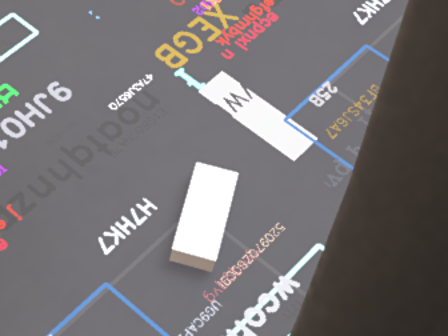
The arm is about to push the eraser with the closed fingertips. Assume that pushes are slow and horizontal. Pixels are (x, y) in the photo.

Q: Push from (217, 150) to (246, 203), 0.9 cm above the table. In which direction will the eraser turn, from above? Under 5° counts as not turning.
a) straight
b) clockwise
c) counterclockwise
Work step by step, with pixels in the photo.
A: In the photo, it goes mostly down.
The center of mass is at (204, 216).
The push's line passes right of the center of mass.
Pushing down, right of the center of mass, turns it clockwise.
Answer: b
